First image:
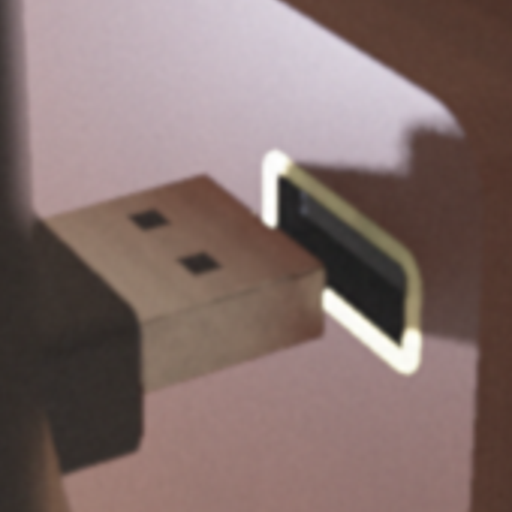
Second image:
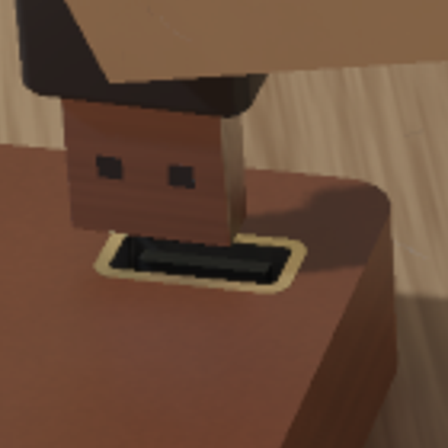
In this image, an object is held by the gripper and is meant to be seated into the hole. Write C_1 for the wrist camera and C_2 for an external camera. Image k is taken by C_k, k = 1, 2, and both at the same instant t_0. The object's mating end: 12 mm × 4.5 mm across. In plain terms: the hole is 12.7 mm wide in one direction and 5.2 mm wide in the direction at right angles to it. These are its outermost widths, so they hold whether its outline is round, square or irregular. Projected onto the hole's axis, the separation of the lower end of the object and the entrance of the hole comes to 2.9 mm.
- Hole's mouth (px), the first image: (338, 257)
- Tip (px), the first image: (264, 250)
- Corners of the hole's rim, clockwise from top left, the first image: (275, 166), (409, 268), (406, 355), (274, 247)
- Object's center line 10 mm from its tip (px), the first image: (104, 298)
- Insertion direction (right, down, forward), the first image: [0.93, -0.18, 0.33]
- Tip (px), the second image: (159, 223)
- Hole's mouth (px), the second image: (200, 258)
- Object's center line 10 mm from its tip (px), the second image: (151, 103)
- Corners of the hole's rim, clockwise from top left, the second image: (127, 231), (294, 248), (275, 286), (106, 268)
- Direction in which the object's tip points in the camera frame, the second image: [0.03, 0.77, 0.64]
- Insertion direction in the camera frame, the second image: [0.05, 0.78, 0.62]
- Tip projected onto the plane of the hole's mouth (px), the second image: (162, 256)
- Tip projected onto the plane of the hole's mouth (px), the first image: (309, 239)
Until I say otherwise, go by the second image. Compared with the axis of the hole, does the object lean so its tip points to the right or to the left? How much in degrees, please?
0.9° left
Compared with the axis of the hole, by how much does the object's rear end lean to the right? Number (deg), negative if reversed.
0.9
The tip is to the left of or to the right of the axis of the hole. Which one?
Left
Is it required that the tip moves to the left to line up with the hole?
No
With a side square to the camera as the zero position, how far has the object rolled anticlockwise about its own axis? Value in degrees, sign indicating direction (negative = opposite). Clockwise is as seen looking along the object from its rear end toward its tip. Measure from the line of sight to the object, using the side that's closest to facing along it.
-19.3
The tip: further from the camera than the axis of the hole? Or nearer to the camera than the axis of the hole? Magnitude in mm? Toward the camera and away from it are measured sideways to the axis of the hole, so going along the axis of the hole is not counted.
0.7 mm further
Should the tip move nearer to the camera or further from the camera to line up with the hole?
Nearer
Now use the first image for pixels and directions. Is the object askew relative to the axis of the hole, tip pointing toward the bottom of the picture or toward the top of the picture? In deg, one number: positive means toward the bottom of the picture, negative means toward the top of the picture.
-1.4
